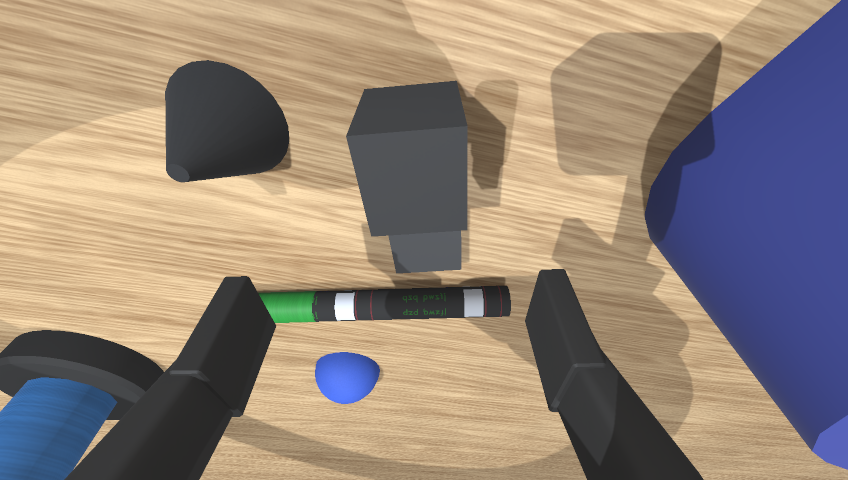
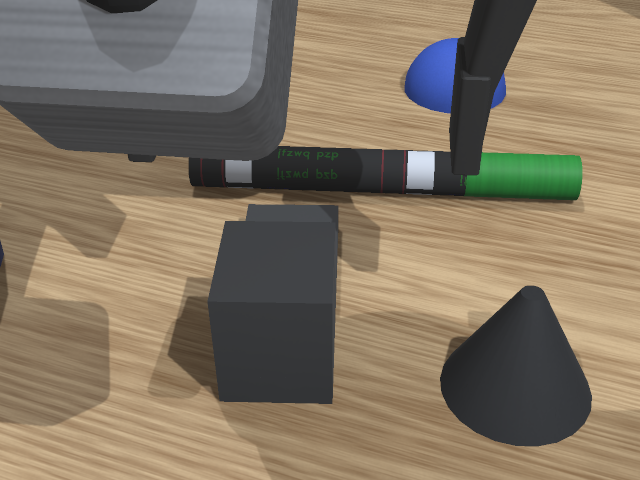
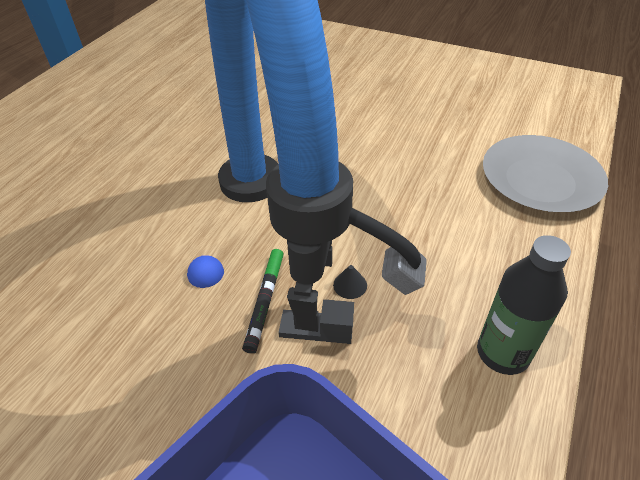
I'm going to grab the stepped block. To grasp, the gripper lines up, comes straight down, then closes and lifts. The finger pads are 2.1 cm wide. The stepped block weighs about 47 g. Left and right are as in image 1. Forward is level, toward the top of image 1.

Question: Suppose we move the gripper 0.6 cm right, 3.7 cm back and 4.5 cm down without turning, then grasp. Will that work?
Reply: No

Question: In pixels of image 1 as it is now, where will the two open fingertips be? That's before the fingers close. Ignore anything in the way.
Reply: (335, 274) and (502, 270)

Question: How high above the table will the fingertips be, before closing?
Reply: 1.1 cm

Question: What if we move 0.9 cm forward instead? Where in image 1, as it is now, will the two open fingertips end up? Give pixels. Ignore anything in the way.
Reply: (254, 283) and (537, 276)

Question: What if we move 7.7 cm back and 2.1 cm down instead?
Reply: (328, 364) and (487, 361)
